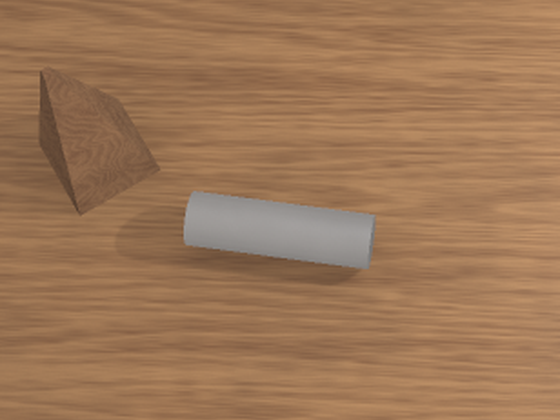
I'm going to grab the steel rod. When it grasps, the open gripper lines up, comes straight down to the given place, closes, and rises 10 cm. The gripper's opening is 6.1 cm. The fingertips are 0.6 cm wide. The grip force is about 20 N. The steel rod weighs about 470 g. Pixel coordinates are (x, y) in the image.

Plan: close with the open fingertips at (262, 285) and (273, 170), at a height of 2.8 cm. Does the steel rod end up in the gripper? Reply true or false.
false
